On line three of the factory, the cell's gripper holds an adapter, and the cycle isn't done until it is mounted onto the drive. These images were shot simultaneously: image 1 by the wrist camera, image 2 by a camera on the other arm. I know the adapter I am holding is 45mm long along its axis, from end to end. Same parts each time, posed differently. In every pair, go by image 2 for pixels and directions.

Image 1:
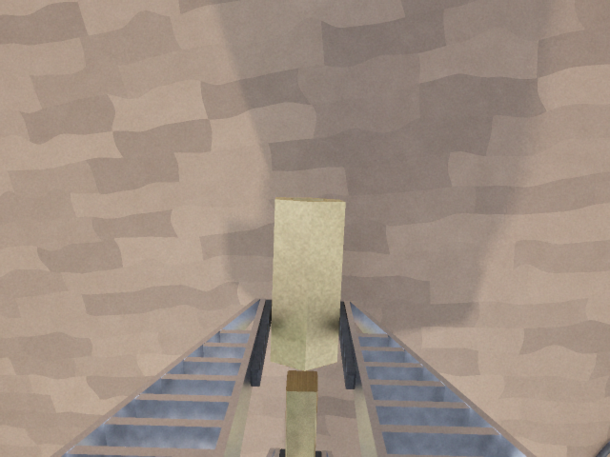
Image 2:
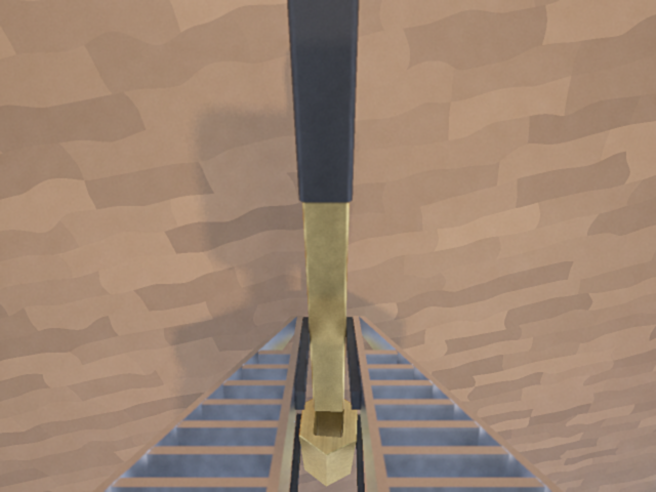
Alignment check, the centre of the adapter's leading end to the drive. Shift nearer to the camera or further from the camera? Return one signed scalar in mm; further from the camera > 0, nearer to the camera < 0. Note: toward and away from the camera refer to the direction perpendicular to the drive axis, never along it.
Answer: 2.0
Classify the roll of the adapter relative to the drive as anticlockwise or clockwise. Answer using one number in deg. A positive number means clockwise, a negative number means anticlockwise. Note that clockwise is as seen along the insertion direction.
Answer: -3
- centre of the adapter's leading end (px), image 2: [328, 421]
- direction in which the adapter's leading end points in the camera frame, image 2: [0.00, -0.64, -0.77]
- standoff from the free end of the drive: 11.0 mm

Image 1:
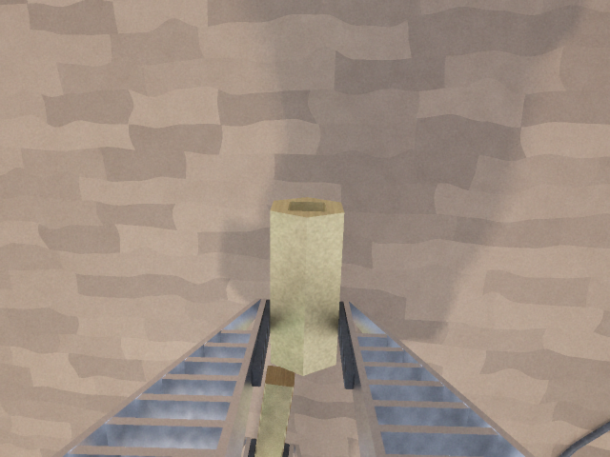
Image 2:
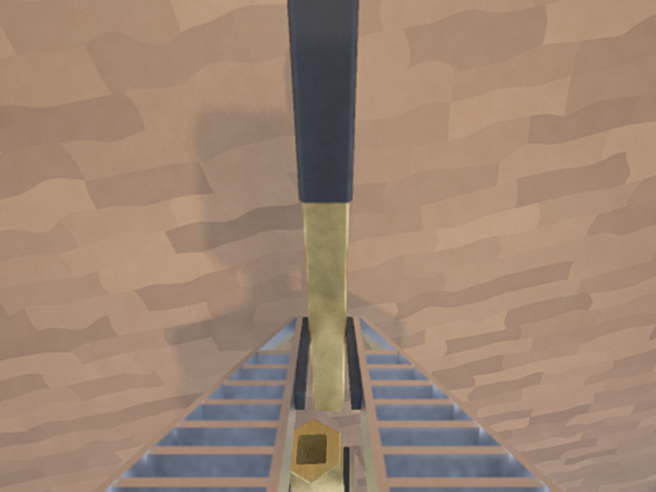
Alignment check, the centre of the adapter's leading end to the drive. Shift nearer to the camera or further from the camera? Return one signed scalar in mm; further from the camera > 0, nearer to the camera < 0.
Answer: 8.7
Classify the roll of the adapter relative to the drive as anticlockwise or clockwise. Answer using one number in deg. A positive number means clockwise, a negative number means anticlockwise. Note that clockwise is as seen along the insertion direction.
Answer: 0
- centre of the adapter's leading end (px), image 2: [311, 448]
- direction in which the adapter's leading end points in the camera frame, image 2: [-0.13, -0.77, -0.62]
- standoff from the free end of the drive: 15.9 mm

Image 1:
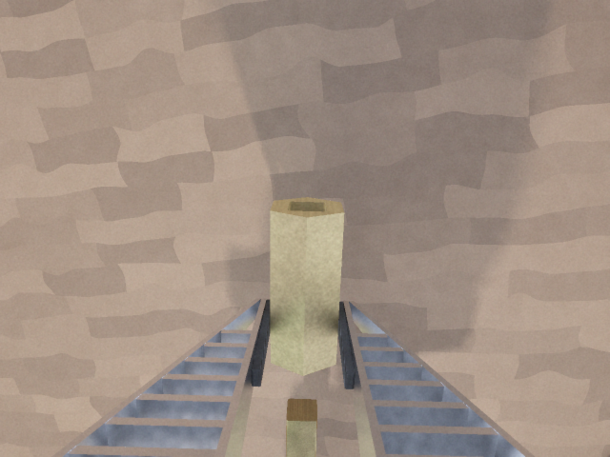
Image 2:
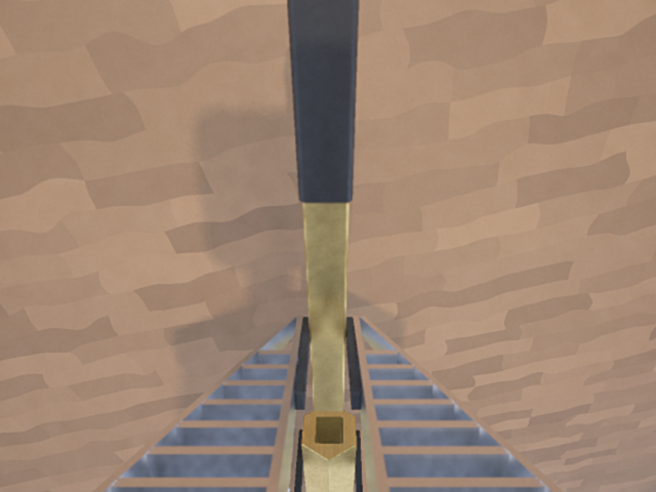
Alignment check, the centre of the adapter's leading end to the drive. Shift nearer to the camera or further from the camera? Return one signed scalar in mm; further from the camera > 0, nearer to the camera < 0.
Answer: 0.0
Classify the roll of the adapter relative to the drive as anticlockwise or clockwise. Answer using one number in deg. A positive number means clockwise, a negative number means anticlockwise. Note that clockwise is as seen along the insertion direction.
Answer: 0
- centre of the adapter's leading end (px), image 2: [329, 429]
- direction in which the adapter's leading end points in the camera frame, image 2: [-0.01, -0.77, -0.63]
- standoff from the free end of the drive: 20.6 mm
